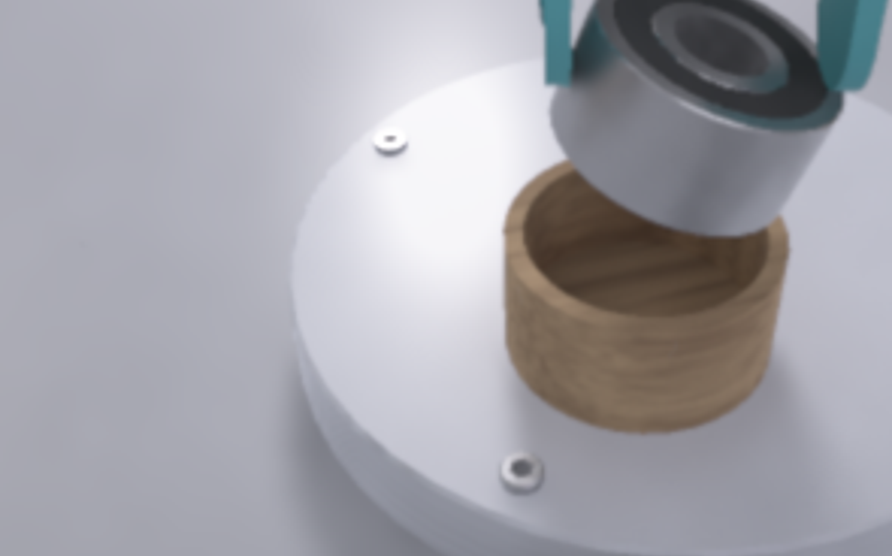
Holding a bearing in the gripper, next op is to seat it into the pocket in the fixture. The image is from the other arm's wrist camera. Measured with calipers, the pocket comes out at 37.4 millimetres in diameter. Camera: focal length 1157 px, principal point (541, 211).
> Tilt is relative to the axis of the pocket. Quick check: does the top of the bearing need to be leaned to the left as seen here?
Yes.
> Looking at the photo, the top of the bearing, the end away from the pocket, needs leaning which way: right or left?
left
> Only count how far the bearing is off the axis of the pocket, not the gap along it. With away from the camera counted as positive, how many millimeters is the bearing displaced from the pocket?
2.5 mm
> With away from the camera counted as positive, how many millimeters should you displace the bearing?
-2.5 mm
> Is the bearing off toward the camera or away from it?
away
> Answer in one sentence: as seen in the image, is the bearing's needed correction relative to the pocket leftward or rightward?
Its needed correction is leftward.
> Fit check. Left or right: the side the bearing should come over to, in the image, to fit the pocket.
Left
